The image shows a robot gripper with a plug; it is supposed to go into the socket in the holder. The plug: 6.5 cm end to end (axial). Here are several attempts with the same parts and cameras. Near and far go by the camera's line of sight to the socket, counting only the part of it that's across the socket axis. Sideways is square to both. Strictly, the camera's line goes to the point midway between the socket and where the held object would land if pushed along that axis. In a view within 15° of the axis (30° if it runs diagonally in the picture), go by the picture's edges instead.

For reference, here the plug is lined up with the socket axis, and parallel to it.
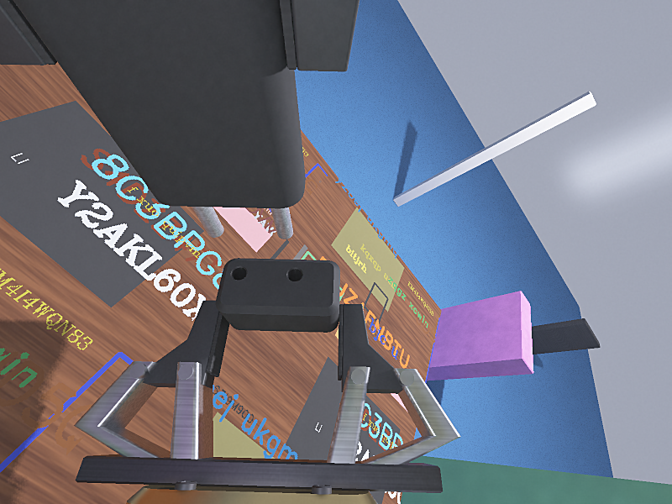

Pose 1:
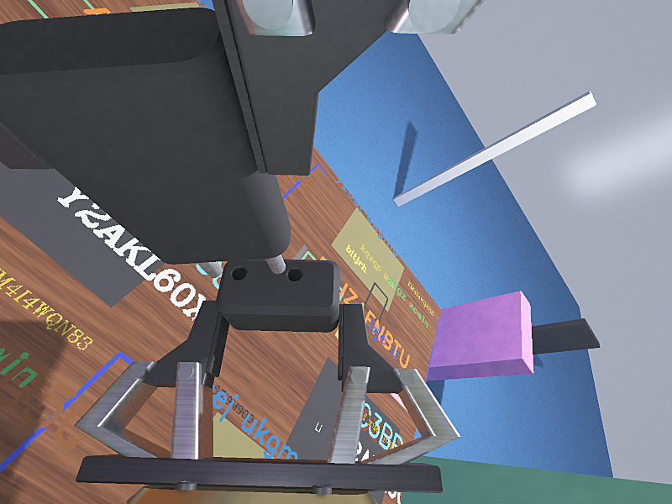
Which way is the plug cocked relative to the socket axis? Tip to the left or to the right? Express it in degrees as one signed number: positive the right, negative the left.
4

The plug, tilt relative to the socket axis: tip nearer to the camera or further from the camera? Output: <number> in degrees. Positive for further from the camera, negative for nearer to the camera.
1

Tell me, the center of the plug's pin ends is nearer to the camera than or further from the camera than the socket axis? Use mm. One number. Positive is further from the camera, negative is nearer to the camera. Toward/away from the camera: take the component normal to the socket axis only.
-2.6

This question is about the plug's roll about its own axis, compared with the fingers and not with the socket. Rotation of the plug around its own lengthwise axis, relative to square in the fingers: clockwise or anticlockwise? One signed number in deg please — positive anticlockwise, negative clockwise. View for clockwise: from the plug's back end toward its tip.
4

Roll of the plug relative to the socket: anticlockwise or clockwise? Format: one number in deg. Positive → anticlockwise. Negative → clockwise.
4
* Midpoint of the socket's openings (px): (266, 273)
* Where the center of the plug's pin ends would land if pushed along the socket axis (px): (255, 286)

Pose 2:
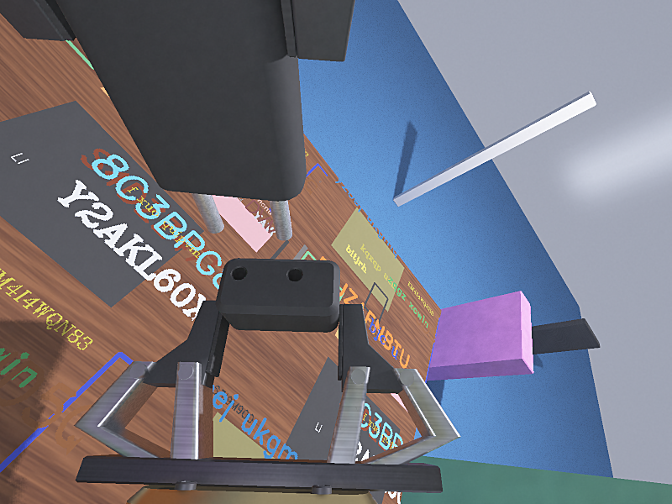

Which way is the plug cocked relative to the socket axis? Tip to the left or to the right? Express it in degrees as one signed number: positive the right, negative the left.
-3

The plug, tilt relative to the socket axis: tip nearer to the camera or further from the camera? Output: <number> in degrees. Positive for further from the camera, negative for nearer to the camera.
-6

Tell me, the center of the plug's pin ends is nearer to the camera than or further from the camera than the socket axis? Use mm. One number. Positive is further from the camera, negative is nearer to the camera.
-0.2

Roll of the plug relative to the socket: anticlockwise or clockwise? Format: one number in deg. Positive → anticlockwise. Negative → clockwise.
-6
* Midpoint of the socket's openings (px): (266, 273)
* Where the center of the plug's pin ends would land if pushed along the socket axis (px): (266, 274)
